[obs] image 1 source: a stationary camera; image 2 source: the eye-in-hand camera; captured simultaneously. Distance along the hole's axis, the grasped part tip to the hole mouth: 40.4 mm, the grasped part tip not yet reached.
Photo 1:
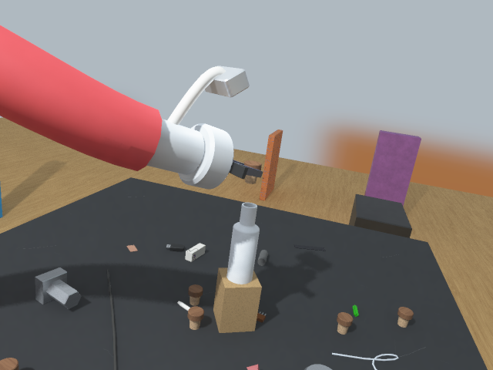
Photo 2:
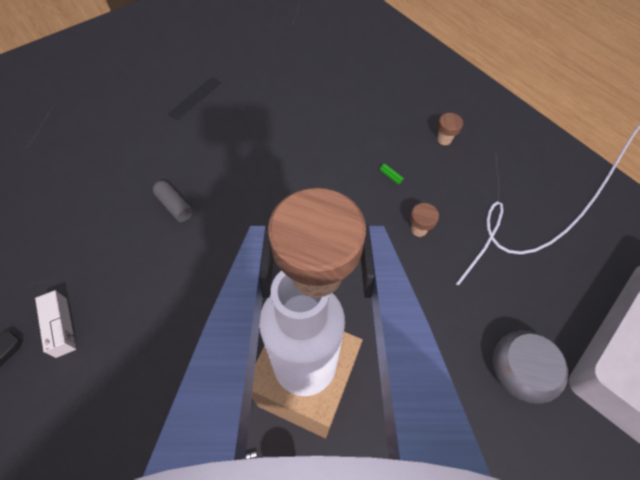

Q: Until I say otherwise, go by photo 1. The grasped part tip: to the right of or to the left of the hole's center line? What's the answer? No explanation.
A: Left
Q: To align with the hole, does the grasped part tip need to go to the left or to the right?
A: Right
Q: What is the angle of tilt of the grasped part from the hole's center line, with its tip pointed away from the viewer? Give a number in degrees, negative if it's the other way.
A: -1
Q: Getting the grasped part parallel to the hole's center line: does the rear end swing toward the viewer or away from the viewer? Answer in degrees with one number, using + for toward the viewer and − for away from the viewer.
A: 1
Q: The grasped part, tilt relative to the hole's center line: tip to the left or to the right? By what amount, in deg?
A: 0 degrees
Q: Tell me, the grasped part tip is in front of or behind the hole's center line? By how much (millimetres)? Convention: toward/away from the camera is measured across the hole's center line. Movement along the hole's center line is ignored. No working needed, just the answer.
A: In front, 12 mm
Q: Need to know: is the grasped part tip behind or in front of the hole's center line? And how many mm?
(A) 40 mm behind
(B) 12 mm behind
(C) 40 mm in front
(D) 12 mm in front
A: D
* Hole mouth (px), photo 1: [249, 205]
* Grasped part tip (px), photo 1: [250, 182]
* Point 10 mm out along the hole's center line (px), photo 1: [250, 199]
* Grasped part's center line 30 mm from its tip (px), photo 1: [253, 162]
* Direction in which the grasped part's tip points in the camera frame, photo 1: [-0.13, 0.95, 0.29]
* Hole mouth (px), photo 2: [300, 290]
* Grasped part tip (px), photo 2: [317, 273]
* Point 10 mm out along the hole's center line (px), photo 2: [299, 281]
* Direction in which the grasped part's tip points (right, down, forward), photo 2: [0.00, 0.51, 0.86]
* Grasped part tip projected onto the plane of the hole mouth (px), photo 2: [316, 314]
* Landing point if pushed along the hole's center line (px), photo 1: [246, 207]
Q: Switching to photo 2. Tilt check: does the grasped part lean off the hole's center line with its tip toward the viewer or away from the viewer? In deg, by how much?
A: 0 degrees
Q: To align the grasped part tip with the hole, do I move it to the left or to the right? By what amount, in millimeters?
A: Left, 6 mm
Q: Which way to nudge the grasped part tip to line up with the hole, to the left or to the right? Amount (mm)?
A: Left, 6 mm
